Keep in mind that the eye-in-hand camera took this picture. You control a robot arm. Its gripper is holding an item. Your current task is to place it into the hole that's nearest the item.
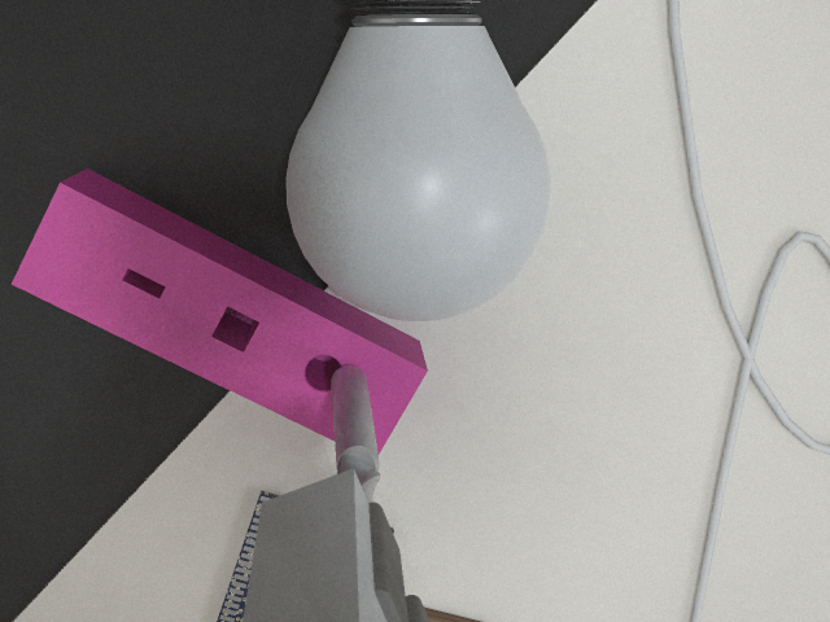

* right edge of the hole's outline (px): (342, 373)
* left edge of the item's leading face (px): (334, 380)
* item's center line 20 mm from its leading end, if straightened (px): (350, 414)
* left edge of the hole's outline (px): (305, 373)
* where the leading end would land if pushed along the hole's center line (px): (348, 377)
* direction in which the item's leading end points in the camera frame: [-0.10, -0.34, 0.93]
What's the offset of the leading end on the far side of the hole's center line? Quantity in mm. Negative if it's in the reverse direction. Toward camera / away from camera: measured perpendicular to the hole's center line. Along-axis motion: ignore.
1
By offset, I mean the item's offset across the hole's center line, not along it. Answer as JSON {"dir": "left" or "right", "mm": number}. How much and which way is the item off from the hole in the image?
{"dir": "right", "mm": 5}
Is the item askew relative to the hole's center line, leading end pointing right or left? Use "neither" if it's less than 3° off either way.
neither
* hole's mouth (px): (323, 373)
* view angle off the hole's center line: 19°
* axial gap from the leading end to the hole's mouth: 2 mm
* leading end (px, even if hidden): (349, 380)
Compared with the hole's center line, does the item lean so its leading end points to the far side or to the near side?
near side
